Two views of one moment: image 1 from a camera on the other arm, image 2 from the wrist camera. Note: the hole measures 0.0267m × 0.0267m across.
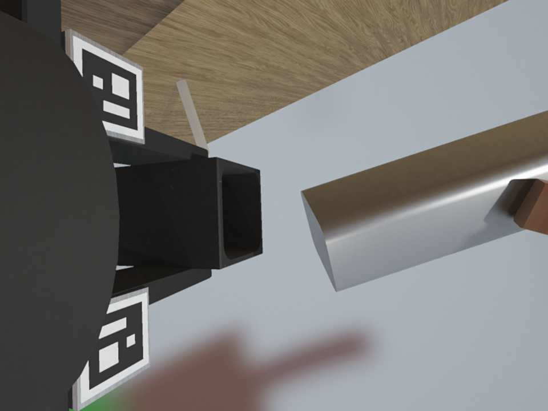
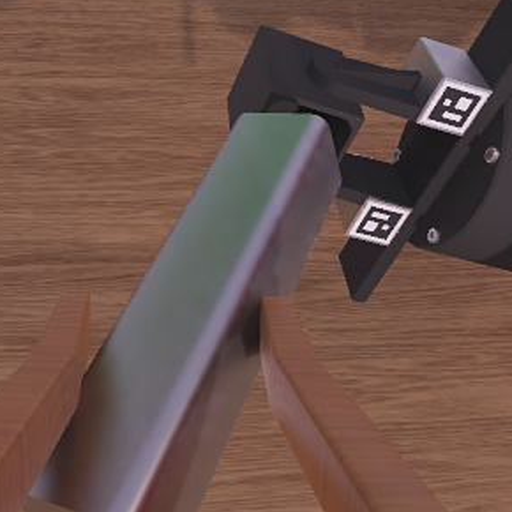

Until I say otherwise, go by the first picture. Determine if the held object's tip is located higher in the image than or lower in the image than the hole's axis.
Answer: Lower
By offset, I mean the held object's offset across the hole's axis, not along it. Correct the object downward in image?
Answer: No
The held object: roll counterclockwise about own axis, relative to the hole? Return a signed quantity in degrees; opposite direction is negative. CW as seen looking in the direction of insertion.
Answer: +36
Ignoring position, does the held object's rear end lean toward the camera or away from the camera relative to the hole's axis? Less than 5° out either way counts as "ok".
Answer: Away
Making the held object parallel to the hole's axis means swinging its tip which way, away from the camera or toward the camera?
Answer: Away
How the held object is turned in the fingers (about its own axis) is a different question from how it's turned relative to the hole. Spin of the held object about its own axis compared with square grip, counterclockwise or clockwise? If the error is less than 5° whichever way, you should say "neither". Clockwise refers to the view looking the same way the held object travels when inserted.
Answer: Counterclockwise
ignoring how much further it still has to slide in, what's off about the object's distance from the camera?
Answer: it's too far
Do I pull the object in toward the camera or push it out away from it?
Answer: Pull it in toward the camera, 9.9 mm.
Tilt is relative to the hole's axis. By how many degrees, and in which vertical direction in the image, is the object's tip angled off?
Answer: 17° down
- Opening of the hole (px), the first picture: (243, 212)
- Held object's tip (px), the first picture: (317, 239)
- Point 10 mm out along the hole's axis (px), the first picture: (274, 211)
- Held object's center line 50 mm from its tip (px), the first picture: (467, 190)
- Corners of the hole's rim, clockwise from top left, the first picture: (221, 163), (258, 173), (261, 249), (224, 262)
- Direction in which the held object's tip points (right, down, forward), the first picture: [-0.95, 0.31, -0.01]
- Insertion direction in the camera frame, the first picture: [-0.94, 0.04, 0.34]
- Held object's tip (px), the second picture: (289, 151)
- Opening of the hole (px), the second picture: (297, 145)
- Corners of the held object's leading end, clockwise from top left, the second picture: (233, 112), (326, 114), (344, 191), (256, 184)
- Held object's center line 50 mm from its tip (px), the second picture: (219, 287)
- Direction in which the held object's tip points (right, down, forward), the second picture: [0.43, -0.65, 0.62]
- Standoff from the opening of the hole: 2.10 cm
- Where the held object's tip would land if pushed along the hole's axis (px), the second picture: (281, 111)
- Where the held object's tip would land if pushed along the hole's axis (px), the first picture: (256, 239)
